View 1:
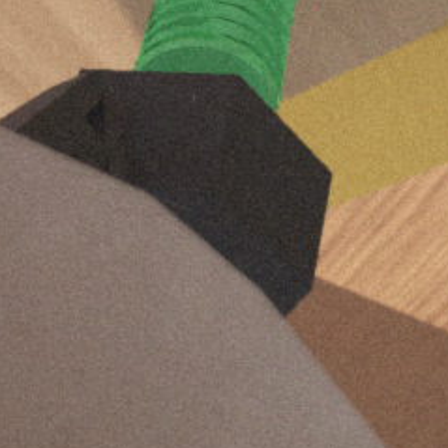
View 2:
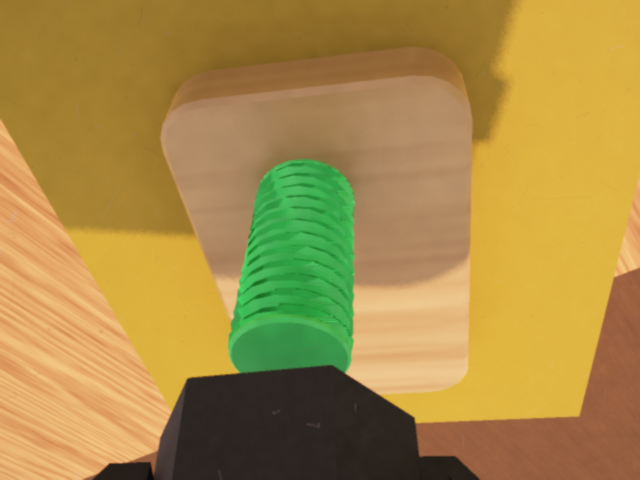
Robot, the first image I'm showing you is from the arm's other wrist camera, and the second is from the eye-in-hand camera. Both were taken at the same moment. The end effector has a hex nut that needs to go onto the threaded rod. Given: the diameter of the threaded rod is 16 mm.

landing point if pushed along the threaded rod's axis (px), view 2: (290, 363)
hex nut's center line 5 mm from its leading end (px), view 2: (283, 468)
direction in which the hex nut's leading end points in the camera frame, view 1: [0.22, -0.77, 0.60]
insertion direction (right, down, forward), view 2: [0.04, -0.68, 0.73]
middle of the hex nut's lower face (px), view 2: (284, 425)
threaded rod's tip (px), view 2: (289, 359)
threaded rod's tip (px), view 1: (202, 101)
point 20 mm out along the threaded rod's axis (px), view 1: (168, 247)
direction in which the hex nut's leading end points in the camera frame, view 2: [-0.01, -0.75, 0.66]
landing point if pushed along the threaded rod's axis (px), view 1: (196, 104)
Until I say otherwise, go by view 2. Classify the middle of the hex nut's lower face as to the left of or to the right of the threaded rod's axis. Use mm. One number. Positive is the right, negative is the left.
0.2
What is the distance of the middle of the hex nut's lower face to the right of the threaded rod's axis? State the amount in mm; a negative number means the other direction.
0.2
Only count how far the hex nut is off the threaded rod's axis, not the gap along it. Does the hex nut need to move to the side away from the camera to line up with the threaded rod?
No
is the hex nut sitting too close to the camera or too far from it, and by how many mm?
too far from the camera, 0.8 mm
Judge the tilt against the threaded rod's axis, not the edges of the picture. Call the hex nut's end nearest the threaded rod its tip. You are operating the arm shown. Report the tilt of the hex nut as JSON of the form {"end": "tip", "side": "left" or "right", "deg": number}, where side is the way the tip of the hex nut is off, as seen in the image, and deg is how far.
{"end": "tip", "side": "left", "deg": 4}
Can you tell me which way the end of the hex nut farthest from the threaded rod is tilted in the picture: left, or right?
Right
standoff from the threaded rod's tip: 8.5 mm
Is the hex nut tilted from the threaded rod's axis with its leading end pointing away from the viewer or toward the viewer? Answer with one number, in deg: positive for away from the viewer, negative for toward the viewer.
-5
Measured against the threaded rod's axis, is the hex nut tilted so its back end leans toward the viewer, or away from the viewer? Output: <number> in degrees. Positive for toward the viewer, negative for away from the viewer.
-5
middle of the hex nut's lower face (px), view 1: (182, 161)
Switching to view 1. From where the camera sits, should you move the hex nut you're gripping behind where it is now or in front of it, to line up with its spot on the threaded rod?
In front
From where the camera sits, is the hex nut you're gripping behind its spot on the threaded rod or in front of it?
Behind
